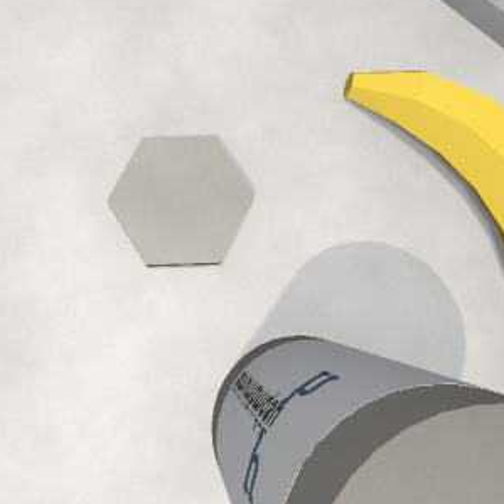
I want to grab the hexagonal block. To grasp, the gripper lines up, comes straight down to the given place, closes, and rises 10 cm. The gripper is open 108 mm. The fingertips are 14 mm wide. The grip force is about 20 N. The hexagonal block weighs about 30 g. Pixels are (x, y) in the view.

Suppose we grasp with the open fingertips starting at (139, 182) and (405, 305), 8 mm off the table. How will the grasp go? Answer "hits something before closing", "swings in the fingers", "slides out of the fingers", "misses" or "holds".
hits something before closing
